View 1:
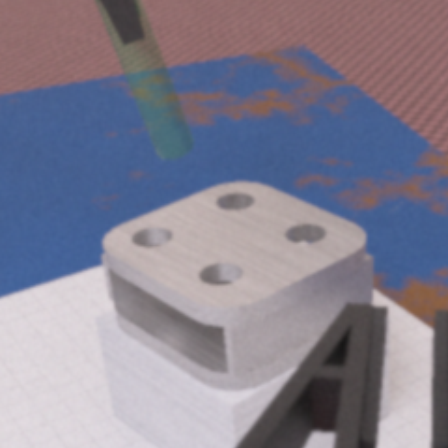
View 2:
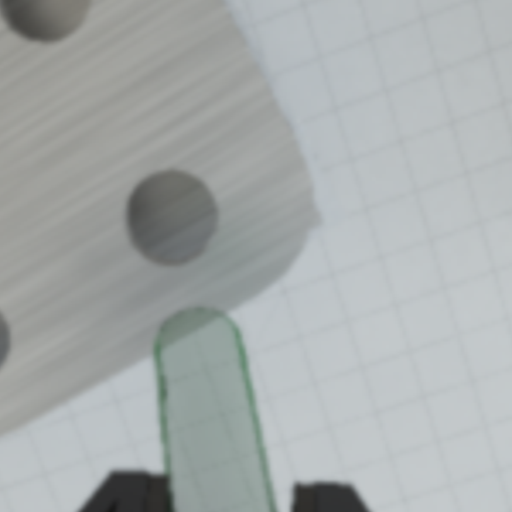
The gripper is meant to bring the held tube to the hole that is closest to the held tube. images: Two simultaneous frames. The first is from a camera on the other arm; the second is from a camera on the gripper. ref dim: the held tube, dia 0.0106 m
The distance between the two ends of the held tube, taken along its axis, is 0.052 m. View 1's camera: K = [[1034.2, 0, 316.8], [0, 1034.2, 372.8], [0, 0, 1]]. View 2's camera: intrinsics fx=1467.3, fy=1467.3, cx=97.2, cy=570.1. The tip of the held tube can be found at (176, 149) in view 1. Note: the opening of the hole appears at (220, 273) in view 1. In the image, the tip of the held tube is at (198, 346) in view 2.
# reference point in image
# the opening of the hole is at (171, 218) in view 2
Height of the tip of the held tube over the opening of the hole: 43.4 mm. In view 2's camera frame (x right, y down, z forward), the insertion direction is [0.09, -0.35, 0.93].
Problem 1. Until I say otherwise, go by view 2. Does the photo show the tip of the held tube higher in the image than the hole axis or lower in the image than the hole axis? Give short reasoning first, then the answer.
Tip at (198, 346), hole at (171, 218)
Gap along the axis ≈ 43.4 mm
Pushed straight in, it lands at (207, 283)
Its miss has a component of 64.3 px down in the image
Scale that way ≈ 7.04 px/mm
Offset = 64.3 / 7.04 = 9.1 mm
Answer: lower

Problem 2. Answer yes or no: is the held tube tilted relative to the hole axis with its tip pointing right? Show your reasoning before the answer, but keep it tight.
Tip at (198, 346)
30 mm back along its center line: (216, 475)
If it were straight, that would be at (189, 410)
The difference has a component of 29.2 px right
At about 10.09 px/mm, that's 29.2 / 10.09 = 2.9 mm
Its back end leans asin(2.9 / 30) = 6° that way, so its tip points left
Answer: no

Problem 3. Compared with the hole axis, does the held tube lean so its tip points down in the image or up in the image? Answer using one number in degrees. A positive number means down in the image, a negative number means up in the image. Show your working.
Tip at (198, 346)
30 mm back along its center line: (216, 475)
If it were straight, that would be at (189, 410)
The difference has a component of 67.0 px down in the image
At about 9.73 px/mm, that's 67.0 / 9.73 = 6.9 mm
Its back end leans asin(6.9 / 30) = 13° that way, so its tip points up in the image
Answer: -13
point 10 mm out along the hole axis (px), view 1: (217, 244)
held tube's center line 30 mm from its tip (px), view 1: (137, 49)
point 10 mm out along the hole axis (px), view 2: (167, 227)
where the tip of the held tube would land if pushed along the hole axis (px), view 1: (193, 286)
